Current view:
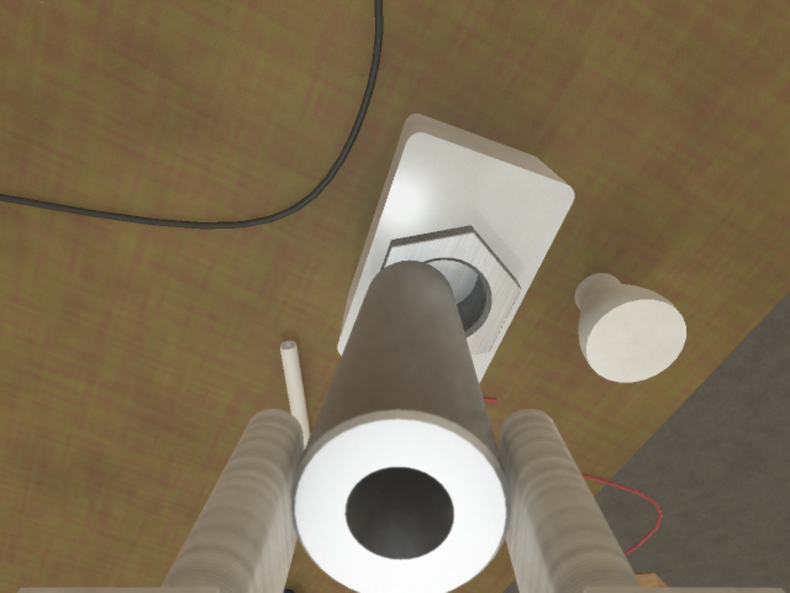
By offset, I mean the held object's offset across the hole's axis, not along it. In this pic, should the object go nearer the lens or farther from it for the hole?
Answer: Farther

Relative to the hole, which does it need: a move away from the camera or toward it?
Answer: away

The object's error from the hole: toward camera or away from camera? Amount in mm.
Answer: Toward camera, 3 mm.

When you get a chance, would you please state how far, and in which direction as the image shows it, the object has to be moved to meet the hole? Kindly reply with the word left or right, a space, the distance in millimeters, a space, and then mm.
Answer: right 13 mm

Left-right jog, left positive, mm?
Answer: -13 mm

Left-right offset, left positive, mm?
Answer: 13 mm

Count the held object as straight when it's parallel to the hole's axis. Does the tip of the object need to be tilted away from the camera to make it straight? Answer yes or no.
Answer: no

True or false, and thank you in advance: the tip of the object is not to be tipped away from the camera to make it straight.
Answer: True
